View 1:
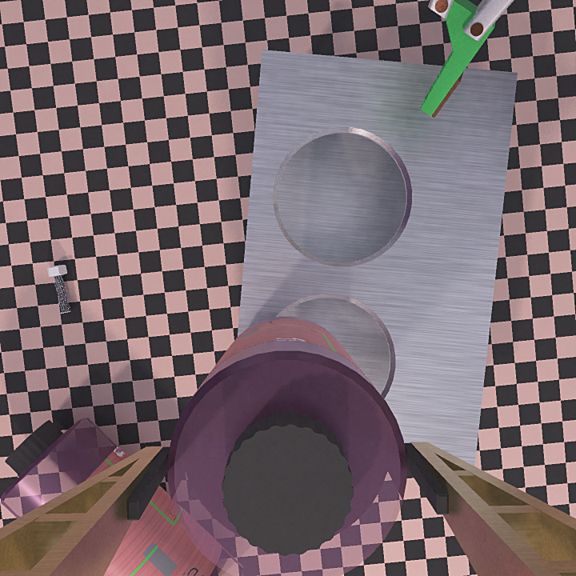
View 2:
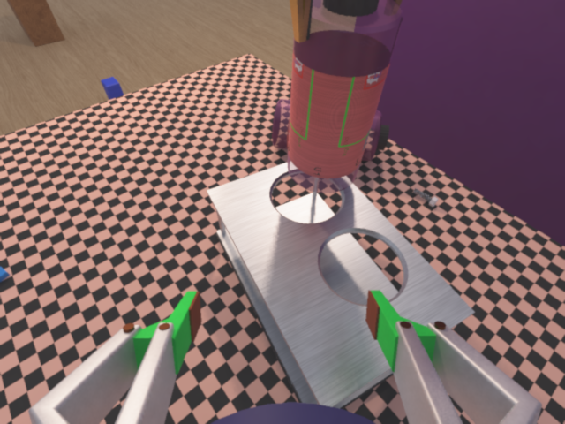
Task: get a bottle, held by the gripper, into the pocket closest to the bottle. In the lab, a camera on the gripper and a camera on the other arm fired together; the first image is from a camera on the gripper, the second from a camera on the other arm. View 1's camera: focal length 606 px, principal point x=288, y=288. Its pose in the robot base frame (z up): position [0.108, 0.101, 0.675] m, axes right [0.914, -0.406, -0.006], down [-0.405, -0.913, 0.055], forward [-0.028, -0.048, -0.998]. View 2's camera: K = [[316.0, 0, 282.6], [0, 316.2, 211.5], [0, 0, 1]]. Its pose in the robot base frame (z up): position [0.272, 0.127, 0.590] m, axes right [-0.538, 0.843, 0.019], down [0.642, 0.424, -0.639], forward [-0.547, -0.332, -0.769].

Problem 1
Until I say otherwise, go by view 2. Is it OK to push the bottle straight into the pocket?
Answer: No. Move the bottle 10 mm to the left and 18 mm toward the viewer. Then guide it straight in.
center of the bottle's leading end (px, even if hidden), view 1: x=286, y=382
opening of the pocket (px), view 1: x=326, y=362
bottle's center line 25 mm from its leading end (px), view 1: x=286, y=393
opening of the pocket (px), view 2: x=306, y=193
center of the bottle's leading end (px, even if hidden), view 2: x=321, y=168
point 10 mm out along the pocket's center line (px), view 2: x=307, y=185
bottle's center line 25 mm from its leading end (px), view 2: x=325, y=145
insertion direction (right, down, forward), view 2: [-0.02, 0.64, 0.77]
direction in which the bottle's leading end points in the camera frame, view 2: [-0.03, 0.61, 0.79]
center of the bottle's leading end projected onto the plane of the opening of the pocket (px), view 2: x=320, y=181
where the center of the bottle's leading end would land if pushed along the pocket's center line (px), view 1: x=286, y=375
